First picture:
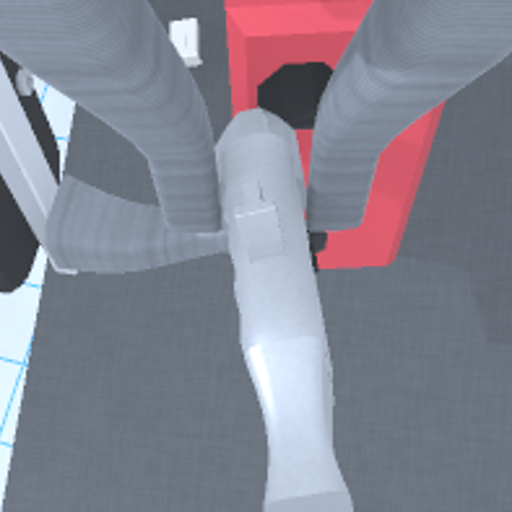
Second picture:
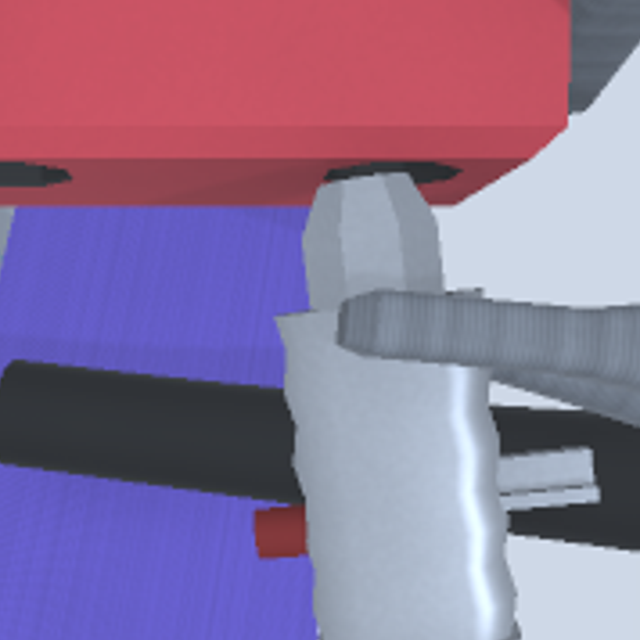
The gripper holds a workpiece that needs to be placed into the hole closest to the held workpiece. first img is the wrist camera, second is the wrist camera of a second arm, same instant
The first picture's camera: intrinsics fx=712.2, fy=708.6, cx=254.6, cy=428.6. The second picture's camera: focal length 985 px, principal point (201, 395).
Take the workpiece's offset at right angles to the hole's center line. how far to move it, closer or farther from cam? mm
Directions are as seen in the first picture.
closer, 3.4 mm

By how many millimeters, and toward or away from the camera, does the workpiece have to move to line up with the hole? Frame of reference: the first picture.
3.4 mm toward the camera.

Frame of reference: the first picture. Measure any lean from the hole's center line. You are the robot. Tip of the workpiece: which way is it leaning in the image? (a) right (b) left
b

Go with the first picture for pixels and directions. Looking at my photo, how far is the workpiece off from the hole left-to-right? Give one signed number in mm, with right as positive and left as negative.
-7.0 mm

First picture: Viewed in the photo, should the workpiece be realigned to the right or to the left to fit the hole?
Right

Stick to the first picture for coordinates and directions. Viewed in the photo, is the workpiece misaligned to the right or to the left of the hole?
Left

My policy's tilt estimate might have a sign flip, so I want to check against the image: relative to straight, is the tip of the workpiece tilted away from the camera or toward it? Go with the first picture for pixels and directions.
The tip is tilted away from the camera.
